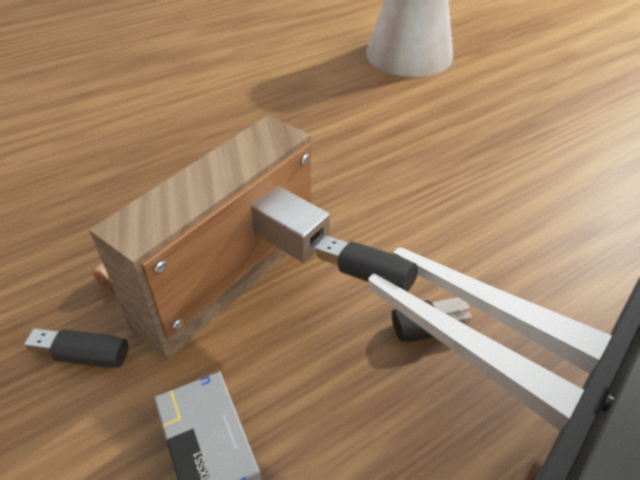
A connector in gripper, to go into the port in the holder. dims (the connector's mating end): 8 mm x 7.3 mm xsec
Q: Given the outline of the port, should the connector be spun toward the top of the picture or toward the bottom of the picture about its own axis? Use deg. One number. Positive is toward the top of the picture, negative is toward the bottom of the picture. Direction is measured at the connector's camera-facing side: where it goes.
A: 1
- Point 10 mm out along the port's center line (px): [336, 250]
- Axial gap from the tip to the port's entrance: 5 mm
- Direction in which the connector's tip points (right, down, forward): [-0.81, -0.27, 0.52]

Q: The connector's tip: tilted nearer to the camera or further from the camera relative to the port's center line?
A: Further

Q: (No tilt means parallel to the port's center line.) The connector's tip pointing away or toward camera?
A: away
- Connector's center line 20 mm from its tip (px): [363, 262]
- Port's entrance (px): [316, 239]
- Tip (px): [321, 248]
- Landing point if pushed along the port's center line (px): [312, 243]

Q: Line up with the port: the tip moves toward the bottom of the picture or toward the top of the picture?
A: Up

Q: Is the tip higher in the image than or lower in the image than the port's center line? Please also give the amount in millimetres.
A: 2 mm lower

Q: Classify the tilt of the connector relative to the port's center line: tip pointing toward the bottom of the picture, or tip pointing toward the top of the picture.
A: Down
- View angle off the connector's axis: 59°
